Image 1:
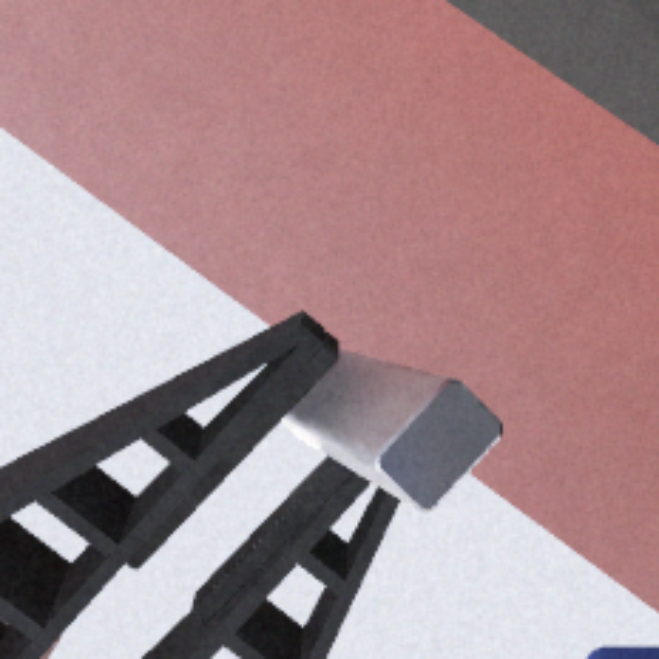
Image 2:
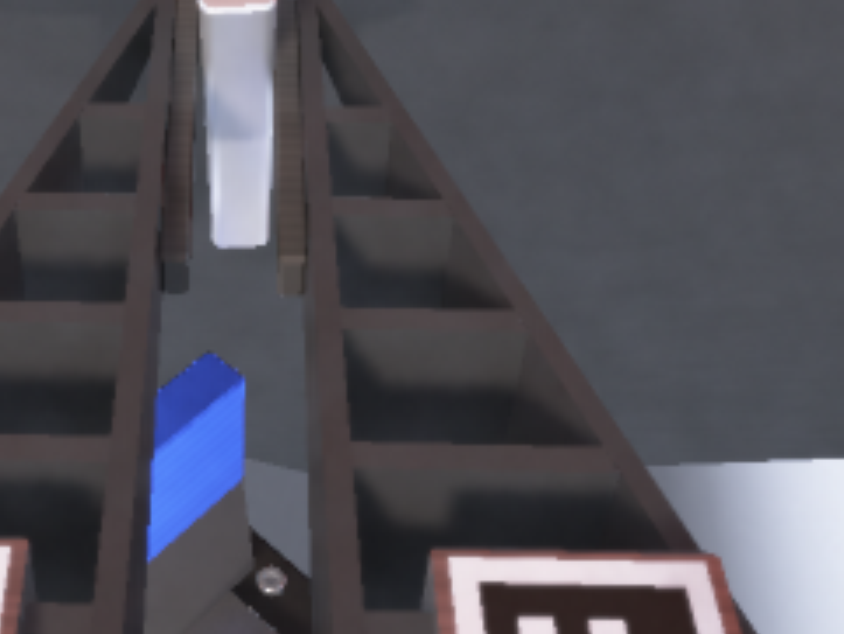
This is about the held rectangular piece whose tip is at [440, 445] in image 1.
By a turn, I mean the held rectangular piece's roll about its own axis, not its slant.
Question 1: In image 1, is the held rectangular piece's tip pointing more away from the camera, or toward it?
Toward
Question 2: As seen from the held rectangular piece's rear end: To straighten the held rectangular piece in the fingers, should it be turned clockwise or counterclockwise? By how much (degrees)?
Clockwise, 4°
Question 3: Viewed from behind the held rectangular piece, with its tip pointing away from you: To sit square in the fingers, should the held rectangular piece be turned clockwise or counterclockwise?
Clockwise
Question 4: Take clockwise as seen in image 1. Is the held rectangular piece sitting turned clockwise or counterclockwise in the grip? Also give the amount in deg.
Clockwise, 4°
